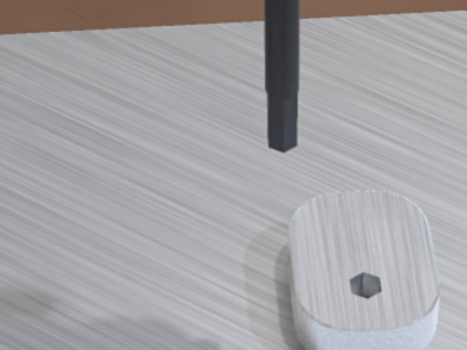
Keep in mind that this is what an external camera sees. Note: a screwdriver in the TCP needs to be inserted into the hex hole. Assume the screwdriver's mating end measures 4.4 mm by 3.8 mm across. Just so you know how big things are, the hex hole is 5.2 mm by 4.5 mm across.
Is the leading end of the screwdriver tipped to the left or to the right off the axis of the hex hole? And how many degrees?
0 degrees
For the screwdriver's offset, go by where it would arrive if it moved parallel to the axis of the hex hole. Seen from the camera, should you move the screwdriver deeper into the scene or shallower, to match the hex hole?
Deeper
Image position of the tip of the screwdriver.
(282, 142)
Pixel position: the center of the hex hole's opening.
(365, 285)
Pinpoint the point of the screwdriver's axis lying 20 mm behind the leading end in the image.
(282, 28)
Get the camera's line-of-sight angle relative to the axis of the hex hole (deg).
39 degrees
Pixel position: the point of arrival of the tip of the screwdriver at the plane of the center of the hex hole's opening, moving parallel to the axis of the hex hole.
(282, 302)
